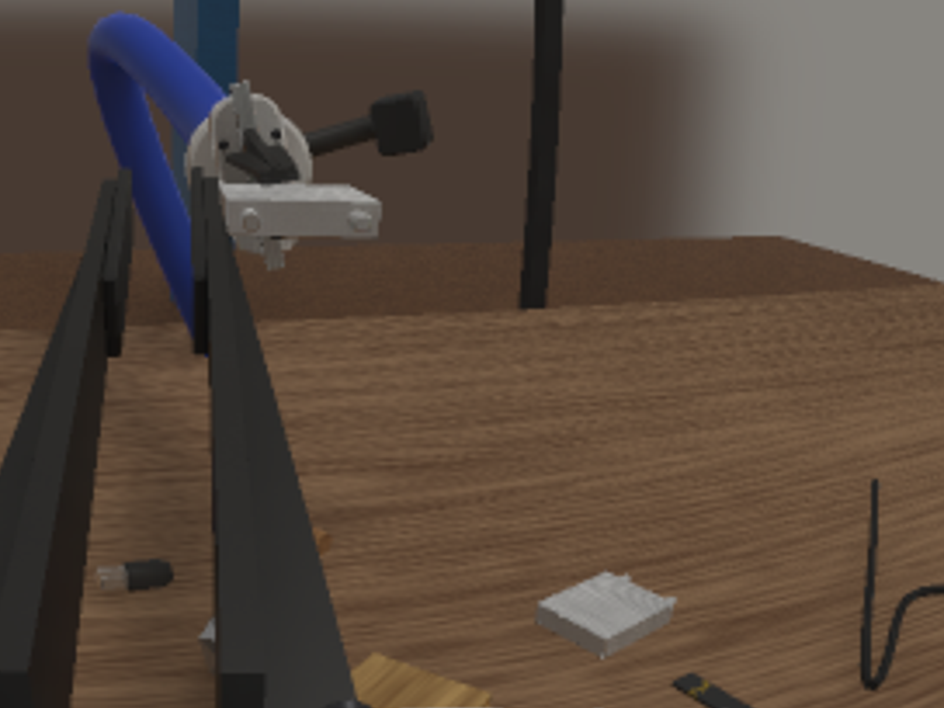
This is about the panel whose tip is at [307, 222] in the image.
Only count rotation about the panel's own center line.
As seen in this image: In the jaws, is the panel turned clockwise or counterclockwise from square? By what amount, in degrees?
clockwise, 12.5°
